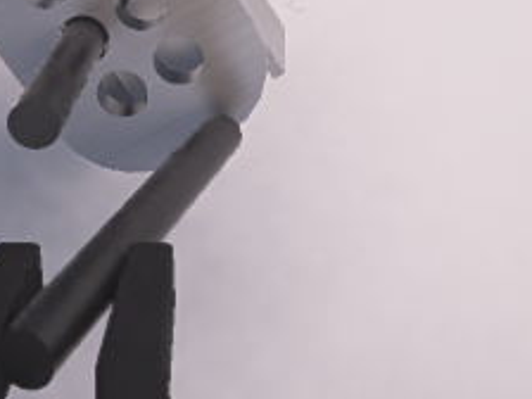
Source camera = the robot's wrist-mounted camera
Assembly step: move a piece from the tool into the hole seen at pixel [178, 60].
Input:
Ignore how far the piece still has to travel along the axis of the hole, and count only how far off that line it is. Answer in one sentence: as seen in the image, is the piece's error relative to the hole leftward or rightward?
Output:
Its error is rightward.

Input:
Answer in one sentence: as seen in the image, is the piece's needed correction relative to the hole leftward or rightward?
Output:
Its needed correction is leftward.

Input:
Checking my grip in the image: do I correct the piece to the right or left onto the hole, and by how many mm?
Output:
Left, 12 mm

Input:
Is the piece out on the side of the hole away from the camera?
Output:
Yes

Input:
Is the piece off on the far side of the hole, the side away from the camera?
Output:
Yes

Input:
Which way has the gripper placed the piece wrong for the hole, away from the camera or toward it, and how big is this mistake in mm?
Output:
Away from the camera, 10 mm.

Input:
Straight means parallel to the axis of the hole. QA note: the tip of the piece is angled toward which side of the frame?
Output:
Right

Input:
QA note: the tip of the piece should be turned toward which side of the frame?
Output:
Left

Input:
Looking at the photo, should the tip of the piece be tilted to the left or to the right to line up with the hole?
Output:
To the left.
